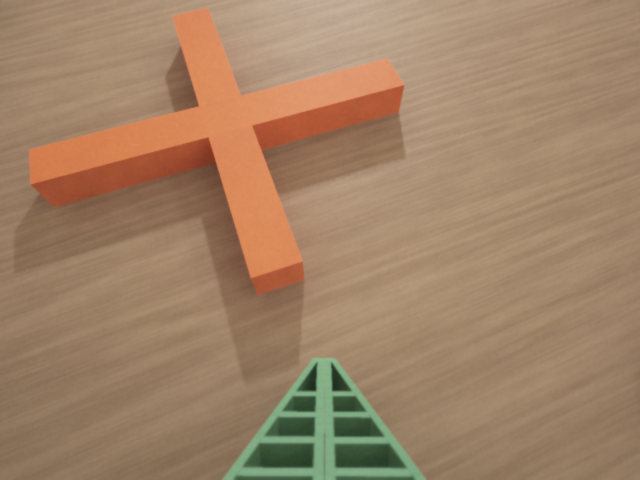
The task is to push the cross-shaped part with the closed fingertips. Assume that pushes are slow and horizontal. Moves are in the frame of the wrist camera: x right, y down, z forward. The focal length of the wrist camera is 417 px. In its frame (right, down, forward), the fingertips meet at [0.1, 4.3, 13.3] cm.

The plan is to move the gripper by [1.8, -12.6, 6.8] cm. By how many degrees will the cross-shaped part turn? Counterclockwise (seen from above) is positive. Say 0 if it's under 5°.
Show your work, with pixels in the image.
The push goes from [324, 374] to [360, 67].
In the image, it goes mostly up.
The center of mass is at [229, 129]. Projected to the push's height, it's at [227, 122].
The push's line passes right of the center of mass.
Pushing up, right of the center of mass, turns it counterclockwise.
Answer: 16
